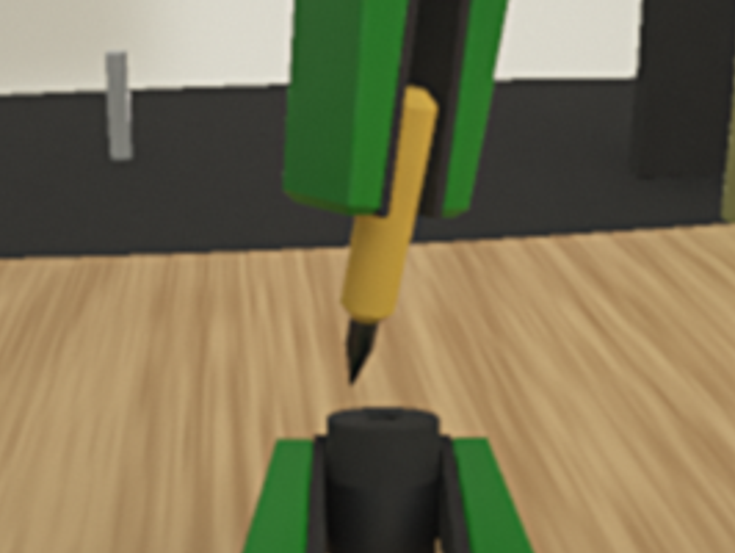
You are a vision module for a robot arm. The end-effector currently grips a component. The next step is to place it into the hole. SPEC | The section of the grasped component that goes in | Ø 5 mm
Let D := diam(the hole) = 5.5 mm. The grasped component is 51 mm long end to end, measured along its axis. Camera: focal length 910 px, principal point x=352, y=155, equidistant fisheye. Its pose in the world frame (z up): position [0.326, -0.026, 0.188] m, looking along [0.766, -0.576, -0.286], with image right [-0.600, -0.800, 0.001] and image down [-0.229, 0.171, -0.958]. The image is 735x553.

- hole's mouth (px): x=382, y=416
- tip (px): x=351, y=385
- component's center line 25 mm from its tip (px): x=379, y=246
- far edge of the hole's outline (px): x=382, y=413
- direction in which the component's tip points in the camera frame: [-0.18, 0.96, 0.22]
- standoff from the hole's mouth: 5 mm
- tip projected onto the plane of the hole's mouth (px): x=351, y=413
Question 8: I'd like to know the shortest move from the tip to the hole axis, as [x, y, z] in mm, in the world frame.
[-5.4, -2.5, 1.1]
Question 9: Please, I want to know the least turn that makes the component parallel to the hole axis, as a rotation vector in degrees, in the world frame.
[3, 20, 4]
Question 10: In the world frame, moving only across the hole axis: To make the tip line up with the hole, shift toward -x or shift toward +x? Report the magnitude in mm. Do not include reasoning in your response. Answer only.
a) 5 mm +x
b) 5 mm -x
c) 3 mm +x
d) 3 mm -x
b
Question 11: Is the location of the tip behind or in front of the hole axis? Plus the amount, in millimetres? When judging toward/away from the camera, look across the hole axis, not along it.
Unclear from this view: probably between 5 mm in front and 6 mm behind. I'd look again from closer, or from another side.
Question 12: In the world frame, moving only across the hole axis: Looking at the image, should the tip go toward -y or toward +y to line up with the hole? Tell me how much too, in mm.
2 mm -y
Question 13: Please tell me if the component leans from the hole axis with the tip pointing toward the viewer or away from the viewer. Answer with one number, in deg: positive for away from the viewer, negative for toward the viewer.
+18
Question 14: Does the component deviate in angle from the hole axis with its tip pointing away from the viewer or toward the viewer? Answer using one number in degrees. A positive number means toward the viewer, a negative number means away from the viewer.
-18
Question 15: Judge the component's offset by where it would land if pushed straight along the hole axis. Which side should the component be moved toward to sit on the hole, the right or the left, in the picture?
right
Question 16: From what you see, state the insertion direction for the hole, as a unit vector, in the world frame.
[-0.30, 0.22, -0.93]
